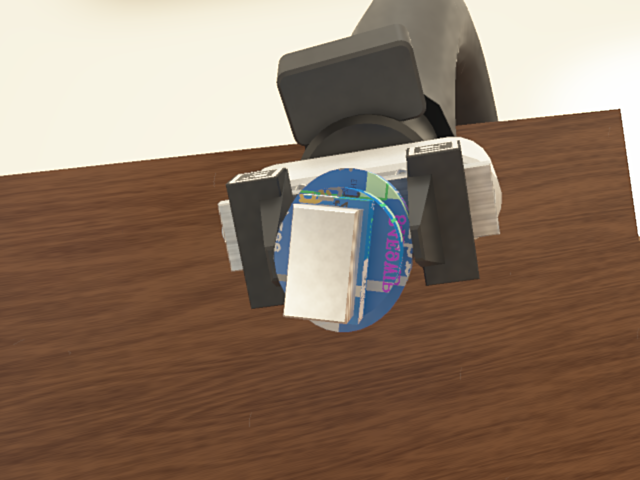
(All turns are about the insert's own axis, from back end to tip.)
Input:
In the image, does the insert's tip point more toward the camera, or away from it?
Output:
Toward
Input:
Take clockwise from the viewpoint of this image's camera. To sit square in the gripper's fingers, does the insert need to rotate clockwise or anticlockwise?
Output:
Anticlockwise
